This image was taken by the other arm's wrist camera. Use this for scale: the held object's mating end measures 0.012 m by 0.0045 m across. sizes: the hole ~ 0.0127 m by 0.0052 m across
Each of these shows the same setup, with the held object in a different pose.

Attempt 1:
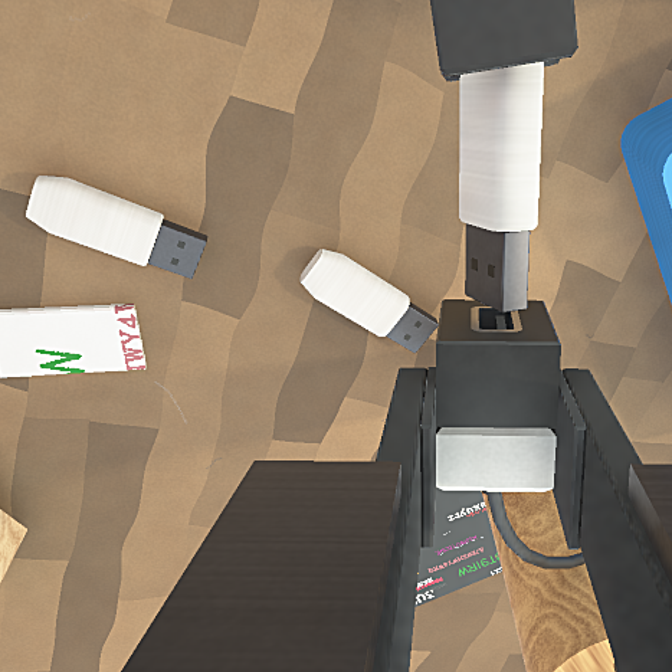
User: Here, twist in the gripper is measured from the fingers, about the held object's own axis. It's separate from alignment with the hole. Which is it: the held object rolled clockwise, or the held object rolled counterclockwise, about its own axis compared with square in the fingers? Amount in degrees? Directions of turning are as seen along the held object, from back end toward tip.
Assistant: counterclockwise, 28°
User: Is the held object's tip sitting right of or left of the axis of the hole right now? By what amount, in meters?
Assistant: 0.000 m
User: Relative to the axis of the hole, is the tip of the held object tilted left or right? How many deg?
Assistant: 0°
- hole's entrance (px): (495, 318)
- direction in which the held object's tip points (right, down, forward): [0.00, 0.94, 0.33]

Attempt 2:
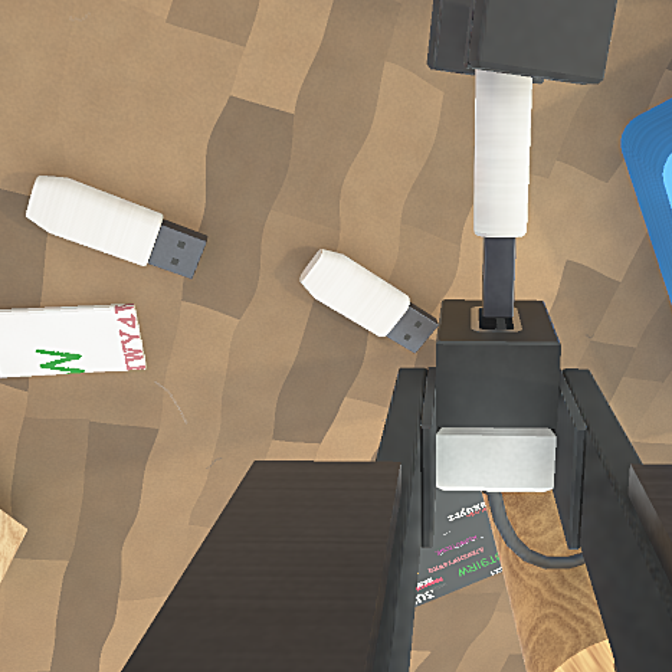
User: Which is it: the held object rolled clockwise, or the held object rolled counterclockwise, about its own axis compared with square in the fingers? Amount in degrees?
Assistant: clockwise, 17°
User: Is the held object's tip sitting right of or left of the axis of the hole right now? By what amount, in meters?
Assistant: 0.000 m
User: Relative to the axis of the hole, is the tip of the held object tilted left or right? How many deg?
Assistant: 0°
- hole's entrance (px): (495, 318)
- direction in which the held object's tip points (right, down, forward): [-0.01, 0.95, 0.32]

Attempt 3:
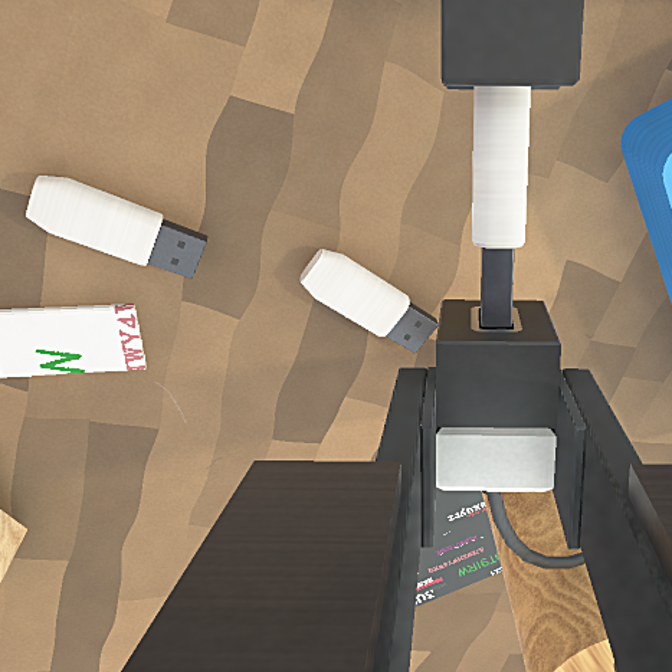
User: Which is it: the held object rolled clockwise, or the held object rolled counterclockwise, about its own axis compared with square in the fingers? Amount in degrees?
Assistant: 0°
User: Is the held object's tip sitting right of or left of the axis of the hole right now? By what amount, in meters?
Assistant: 0.000 m
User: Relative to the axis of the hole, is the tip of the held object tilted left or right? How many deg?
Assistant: 0°
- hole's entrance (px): (495, 318)
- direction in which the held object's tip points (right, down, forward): [0.00, 0.95, 0.32]

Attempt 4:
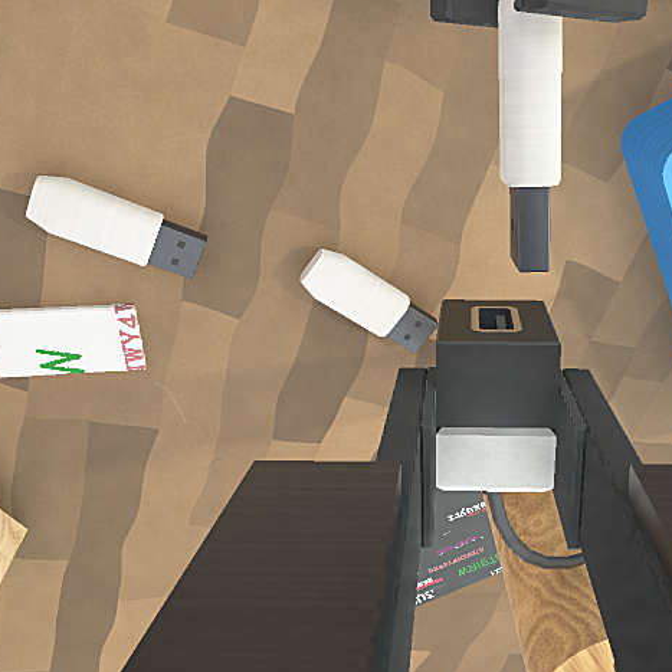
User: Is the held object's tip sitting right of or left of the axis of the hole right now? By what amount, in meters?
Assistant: right, 0.005 m
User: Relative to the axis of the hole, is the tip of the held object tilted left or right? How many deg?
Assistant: right, 2°
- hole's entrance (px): (495, 318)
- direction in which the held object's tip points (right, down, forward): [0.03, 0.95, 0.32]
